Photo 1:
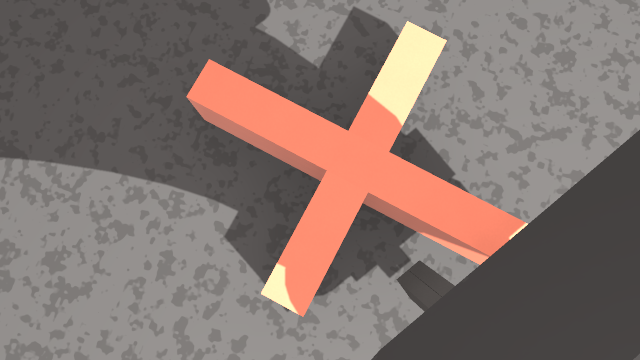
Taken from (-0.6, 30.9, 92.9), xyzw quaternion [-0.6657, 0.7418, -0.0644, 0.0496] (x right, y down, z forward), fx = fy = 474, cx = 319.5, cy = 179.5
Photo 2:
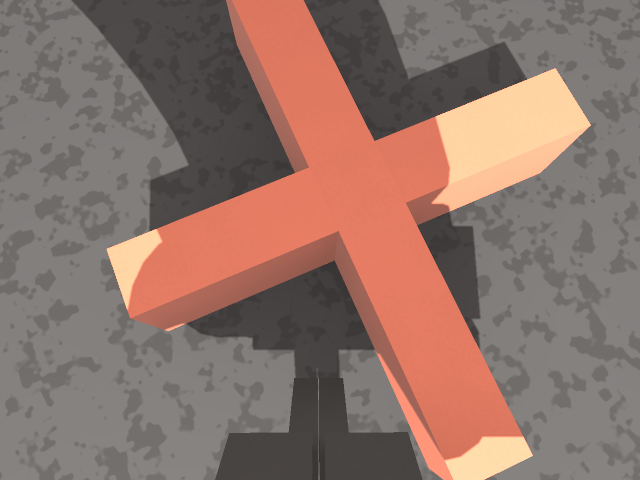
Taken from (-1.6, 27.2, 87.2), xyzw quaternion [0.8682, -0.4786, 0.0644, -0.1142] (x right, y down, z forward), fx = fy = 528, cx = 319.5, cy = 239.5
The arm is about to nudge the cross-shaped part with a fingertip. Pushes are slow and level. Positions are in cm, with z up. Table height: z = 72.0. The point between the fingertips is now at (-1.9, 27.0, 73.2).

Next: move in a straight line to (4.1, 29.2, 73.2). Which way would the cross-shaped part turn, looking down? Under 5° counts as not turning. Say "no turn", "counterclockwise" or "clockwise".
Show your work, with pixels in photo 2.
The push goes from (318, 396) to (363, 165).
In photo 2, it goes mostly up.
The center of mass is at (352, 205).
The push's line passes through the center of mass.
Pushing up, through the center of mass, slides it with almost no turn.
Answer: no turn

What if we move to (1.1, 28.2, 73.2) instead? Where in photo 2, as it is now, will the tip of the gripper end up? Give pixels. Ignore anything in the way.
(339, 273)
